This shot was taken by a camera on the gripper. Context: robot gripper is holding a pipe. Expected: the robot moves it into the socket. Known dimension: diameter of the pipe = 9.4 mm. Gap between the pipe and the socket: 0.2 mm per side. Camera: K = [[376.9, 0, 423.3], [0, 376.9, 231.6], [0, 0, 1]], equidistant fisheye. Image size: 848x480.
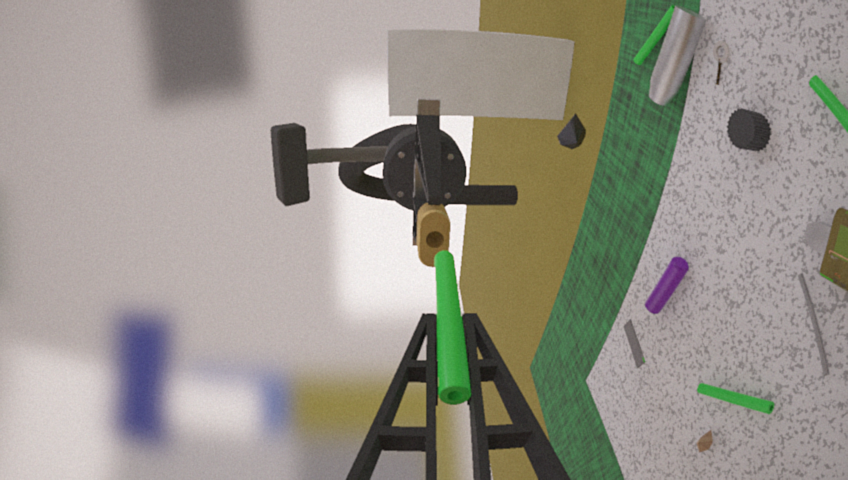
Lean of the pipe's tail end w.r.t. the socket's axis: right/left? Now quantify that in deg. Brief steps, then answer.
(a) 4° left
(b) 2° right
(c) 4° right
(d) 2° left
Tip at (444, 259)
50 mm back along its center line: (449, 328)
If it were straight, that would be at (458, 315)
The difference has a component of 10.8 px left
At about 2.85 px/mm, that's 10.8 / 2.85 = 3.8 mm
Its tail end leans asin(3.8 / 50) = 4° that way, so its tip points right
=> a
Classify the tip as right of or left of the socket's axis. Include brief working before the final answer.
Tip at (444, 259), socket at (434, 239)
Gap along the axis ≈ 28.7 mm
Pushed straight in, it lands at (439, 238)
Its miss has a component of 4.7 px right
Scale that way ≈ 1.86 px/mm
Offset = 4.7 / 1.86 = 2.5 mm
=> right
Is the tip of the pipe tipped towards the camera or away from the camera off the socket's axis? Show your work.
If it were straight, the pipe would be seen about 24° from end-on
It's seen about 30° from end-on
Its tail end leans 30 - 24 = 6° away from the camera, so its tip points towards the camera
=> towards
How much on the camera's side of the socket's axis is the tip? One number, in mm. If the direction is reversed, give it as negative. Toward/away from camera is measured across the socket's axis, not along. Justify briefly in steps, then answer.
Tip at (444, 259), socket at (434, 239)
Gap along the axis ≈ 28.7 mm
Pushed straight in, it lands at (439, 238)
Its miss has a component of 0.4 px towards the camera
Scale that way ≈ 1.74 px/mm
Offset = 0.4 / 1.74 = 0.2 mm
=> 0.2
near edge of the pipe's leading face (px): (442, 250)
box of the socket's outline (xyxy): [425, 231, 443, 248]
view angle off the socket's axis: 21°
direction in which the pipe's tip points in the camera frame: [0.01, -0.43, 0.90]
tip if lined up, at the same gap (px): (439, 260)
